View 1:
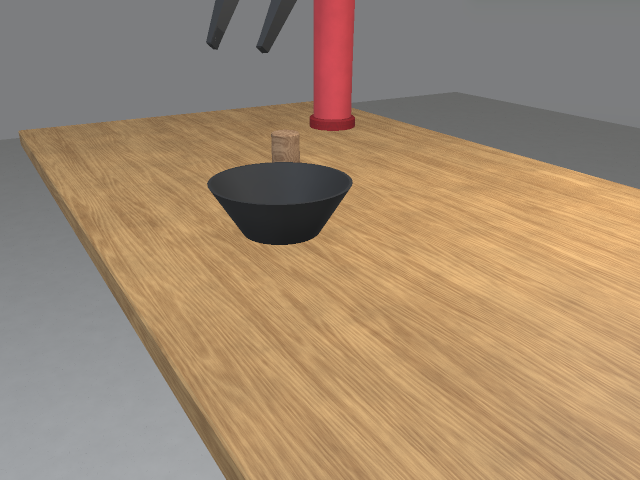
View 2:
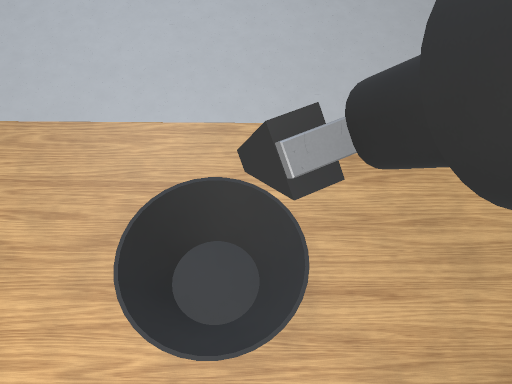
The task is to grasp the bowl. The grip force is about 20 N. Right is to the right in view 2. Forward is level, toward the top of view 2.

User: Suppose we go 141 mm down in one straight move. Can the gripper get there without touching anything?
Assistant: Yes
